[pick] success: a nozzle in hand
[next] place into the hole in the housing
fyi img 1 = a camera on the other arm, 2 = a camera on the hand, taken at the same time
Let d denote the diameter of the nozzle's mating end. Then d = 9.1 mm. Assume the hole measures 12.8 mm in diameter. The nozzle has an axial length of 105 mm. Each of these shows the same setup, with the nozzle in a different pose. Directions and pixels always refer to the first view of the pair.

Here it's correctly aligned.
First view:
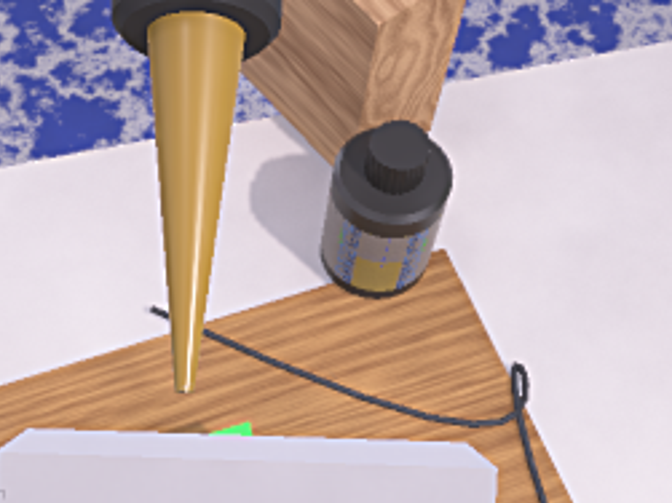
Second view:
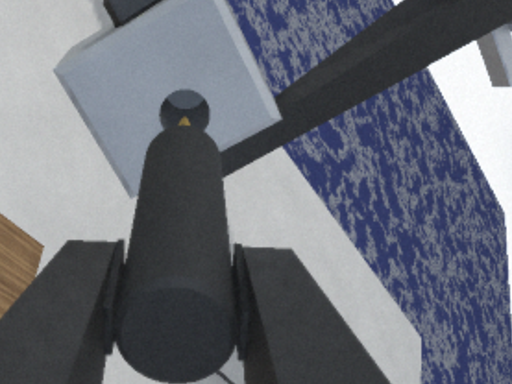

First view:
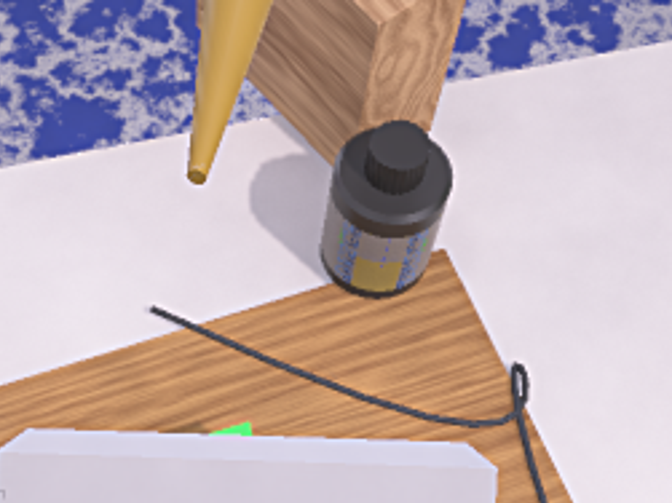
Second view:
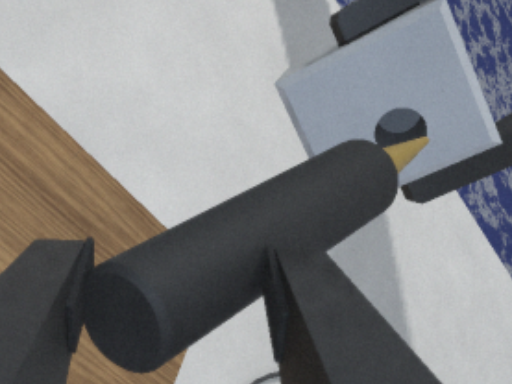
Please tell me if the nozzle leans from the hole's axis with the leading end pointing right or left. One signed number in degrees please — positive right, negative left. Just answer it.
-9
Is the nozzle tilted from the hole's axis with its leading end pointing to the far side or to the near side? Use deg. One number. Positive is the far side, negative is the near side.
-22
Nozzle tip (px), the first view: (196, 177)
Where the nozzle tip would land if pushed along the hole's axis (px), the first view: (187, 448)

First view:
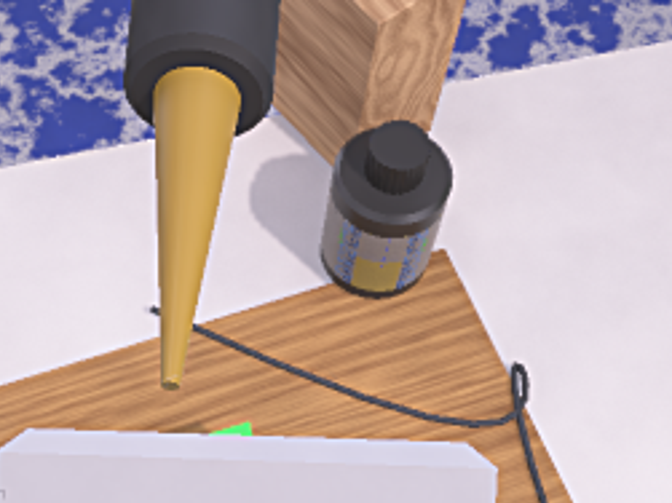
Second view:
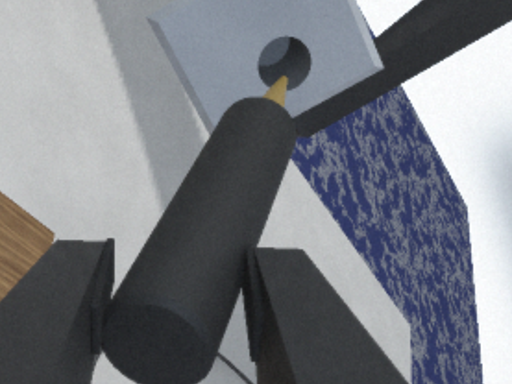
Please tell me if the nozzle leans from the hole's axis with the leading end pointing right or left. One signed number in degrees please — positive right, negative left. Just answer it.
-3
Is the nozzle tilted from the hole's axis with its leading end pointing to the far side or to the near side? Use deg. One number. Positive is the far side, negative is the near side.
-18
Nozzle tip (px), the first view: (170, 386)
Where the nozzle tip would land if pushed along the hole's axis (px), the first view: (168, 454)

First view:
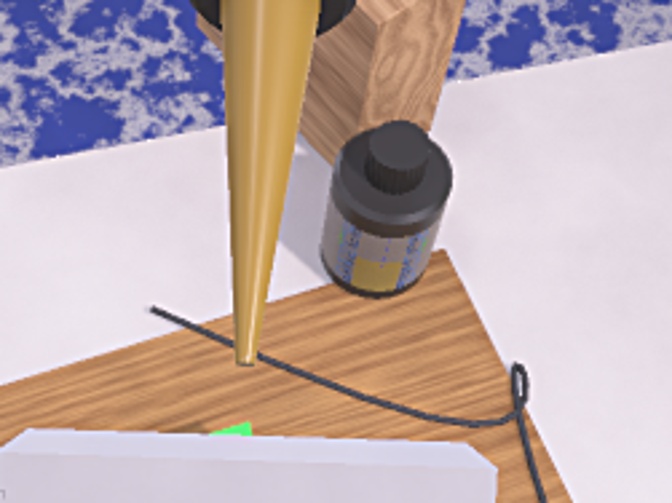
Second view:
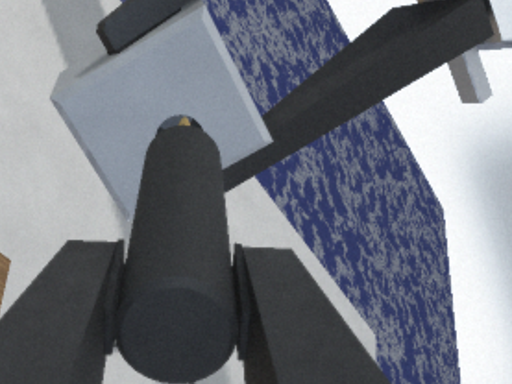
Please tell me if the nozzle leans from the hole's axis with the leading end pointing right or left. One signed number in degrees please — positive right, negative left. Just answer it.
-2
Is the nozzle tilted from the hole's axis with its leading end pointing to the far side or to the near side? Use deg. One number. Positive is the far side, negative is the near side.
-4
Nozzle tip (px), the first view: (245, 364)
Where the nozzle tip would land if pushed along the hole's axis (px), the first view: (241, 451)

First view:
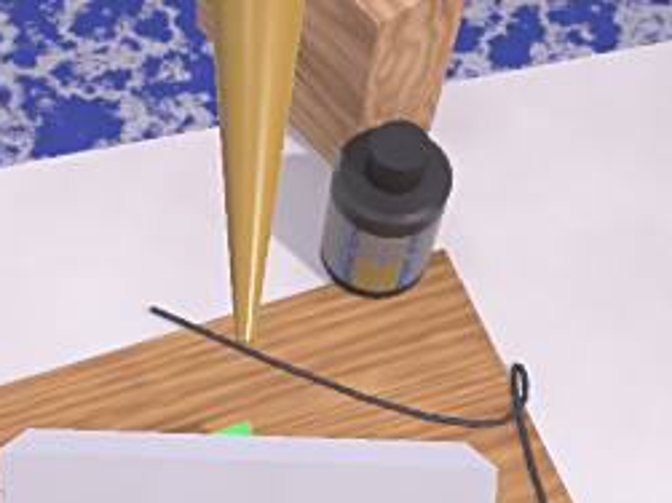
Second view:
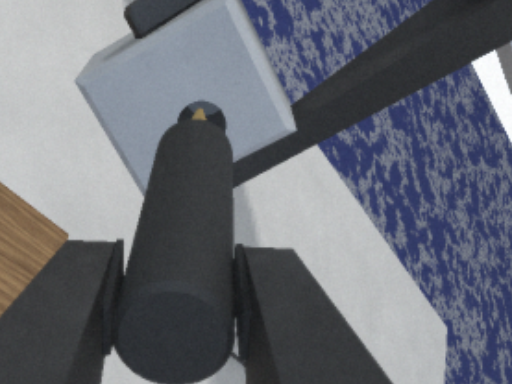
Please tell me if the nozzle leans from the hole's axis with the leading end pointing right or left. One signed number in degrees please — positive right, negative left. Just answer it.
0
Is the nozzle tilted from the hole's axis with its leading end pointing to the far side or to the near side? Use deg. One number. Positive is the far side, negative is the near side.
0
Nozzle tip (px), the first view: (244, 342)
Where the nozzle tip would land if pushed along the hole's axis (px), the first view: (240, 452)

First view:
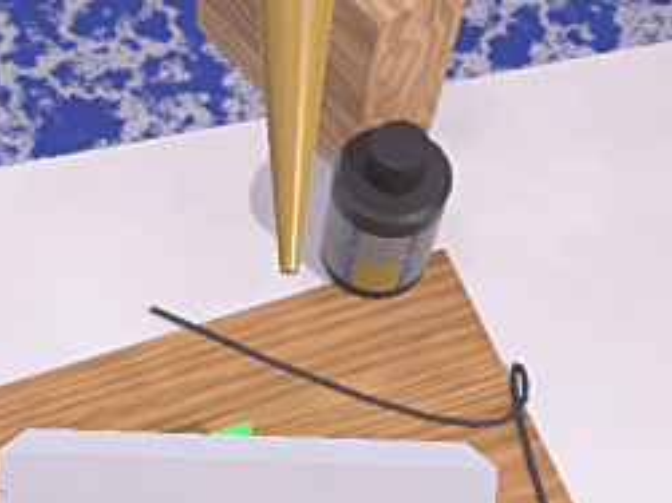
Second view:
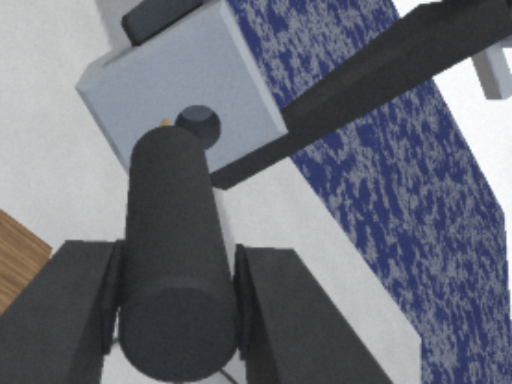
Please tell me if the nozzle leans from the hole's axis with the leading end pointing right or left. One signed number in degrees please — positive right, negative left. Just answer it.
1
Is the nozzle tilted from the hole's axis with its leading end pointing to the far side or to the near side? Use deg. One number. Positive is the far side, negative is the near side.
3
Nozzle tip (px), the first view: (289, 272)
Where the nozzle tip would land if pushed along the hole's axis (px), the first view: (281, 459)
